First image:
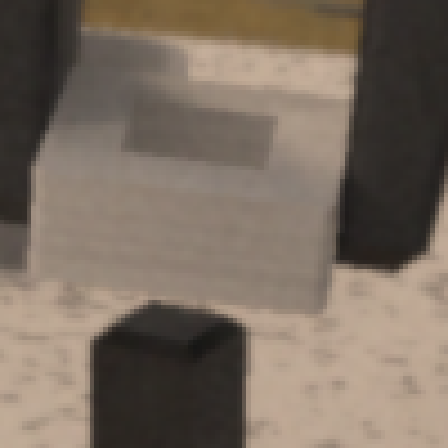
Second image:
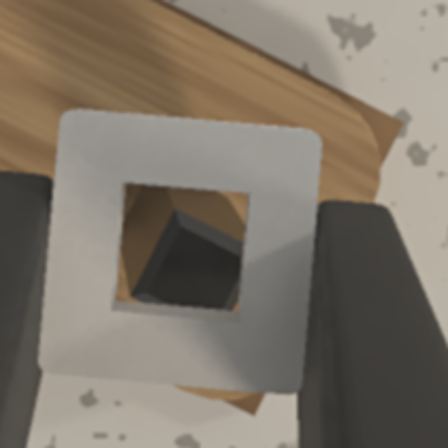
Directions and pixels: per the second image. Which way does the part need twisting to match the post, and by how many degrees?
Clockwise, 22°
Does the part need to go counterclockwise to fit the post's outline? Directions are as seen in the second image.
No
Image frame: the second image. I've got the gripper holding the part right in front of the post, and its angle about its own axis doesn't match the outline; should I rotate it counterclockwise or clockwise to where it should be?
Rotate it 22° clockwise.
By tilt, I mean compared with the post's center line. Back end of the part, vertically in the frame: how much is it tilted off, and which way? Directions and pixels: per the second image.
4°, up
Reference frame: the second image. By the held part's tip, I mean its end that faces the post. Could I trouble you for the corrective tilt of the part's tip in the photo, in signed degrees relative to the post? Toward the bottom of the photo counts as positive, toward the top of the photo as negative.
-4°
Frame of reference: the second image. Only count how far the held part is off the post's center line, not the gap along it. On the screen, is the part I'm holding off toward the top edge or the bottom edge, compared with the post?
top
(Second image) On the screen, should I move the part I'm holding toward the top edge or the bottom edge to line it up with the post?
bottom
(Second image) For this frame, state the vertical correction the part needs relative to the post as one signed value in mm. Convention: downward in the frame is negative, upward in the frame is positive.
-3.8 mm
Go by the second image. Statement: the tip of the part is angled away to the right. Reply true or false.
true
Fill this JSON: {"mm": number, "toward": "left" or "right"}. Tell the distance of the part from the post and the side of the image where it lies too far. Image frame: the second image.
{"mm": 1.7, "toward": "left"}
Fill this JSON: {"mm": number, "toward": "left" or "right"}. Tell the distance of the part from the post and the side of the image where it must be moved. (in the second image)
{"mm": 1.7, "toward": "right"}
